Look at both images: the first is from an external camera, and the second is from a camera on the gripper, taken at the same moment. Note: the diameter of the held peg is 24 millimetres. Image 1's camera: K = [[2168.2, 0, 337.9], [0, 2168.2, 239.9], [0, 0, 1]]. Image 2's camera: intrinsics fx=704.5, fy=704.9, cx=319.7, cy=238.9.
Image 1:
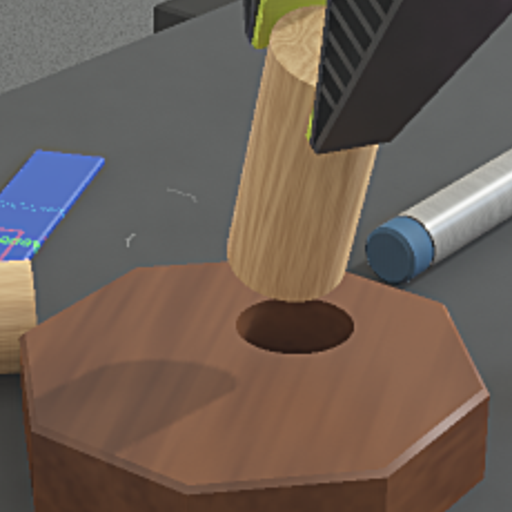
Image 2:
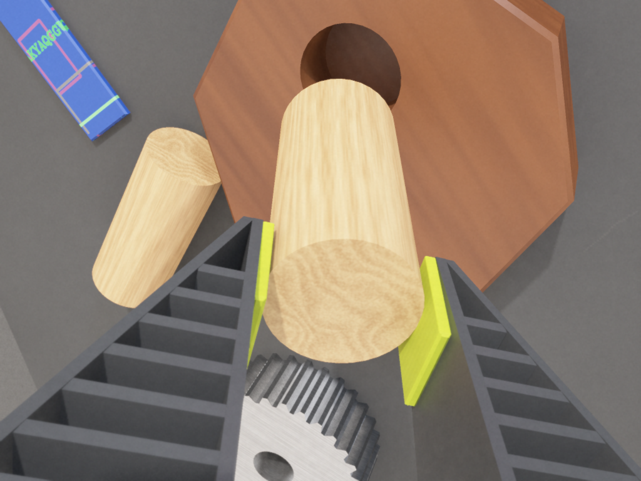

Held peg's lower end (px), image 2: (337, 132)
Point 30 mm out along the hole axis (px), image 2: (301, 121)
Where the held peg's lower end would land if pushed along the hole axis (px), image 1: (285, 340)

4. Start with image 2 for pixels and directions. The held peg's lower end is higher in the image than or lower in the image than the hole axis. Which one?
Lower
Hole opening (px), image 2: (349, 77)
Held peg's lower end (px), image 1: (286, 257)
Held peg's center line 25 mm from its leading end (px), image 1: (307, 166)

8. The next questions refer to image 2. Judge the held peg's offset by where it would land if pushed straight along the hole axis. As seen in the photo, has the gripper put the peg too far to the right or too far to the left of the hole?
It has put it too far to the right.

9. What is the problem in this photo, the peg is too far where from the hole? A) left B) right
B

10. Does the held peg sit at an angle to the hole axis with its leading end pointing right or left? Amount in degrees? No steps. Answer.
Left, 20°

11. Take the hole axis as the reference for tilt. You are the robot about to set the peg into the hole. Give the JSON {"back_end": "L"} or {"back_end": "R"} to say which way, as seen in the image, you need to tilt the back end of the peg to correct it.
{"back_end": "L"}
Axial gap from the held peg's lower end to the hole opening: 19.0 mm
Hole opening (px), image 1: (294, 325)

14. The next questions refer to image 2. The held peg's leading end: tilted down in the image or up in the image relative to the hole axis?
Up

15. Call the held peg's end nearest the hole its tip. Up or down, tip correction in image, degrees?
Down 5°
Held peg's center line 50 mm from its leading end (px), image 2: (341, 283)
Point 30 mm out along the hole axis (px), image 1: (297, 193)
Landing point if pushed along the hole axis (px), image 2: (364, 103)
